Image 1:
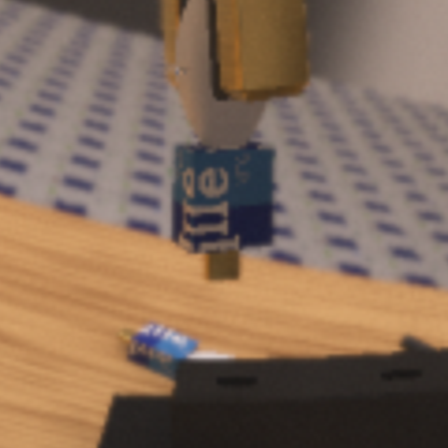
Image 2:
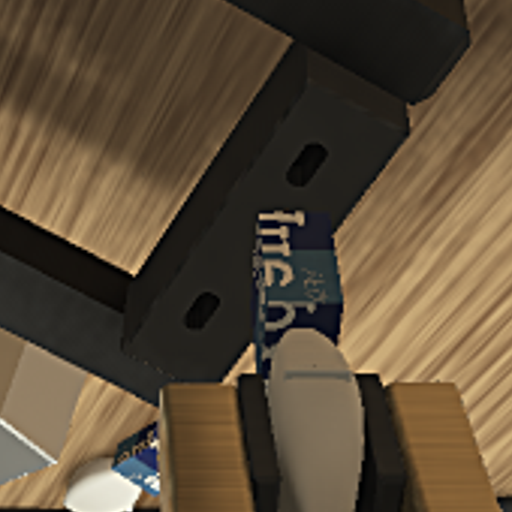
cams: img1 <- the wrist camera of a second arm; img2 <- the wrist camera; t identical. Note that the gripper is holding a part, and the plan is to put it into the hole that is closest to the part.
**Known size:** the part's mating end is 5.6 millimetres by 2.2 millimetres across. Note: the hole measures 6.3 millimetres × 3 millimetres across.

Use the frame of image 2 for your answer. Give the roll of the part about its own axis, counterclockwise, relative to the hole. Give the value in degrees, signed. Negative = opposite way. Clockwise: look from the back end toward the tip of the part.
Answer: 27
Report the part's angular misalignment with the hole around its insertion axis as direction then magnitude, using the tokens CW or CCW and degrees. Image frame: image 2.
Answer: CCW 27
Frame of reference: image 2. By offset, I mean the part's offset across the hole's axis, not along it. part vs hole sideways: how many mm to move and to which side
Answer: 2.6 mm, right
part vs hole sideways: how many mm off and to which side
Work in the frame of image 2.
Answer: 2.6 mm, left
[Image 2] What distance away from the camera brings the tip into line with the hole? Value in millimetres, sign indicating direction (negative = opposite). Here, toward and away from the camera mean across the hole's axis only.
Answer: 3.2
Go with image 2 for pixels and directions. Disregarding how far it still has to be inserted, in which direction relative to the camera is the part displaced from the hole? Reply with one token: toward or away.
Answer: toward
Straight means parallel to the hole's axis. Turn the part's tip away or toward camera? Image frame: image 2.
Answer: away
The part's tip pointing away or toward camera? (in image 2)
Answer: toward
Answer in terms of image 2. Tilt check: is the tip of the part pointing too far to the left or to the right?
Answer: left
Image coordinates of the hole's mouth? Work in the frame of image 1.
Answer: (236, 381)
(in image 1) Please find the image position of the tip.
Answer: (222, 278)
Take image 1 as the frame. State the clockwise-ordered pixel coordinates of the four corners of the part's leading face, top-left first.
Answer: (201, 278), (236, 274), (243, 278), (207, 282)
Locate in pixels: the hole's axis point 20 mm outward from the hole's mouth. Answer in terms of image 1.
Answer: (231, 265)
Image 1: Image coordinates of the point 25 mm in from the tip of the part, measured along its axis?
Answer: (224, 108)
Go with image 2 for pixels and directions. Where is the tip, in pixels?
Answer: (285, 229)
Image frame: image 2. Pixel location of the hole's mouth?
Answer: (306, 165)
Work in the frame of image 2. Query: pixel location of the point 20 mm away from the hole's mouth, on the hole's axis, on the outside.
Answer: (310, 255)
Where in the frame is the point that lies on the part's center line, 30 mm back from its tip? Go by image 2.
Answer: (309, 425)
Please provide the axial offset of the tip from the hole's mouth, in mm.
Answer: 19.6 mm
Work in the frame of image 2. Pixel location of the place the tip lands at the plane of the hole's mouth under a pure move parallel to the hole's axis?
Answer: (283, 142)
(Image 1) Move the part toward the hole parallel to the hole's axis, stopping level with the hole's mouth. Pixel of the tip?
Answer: (227, 393)
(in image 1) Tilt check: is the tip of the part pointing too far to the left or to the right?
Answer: left
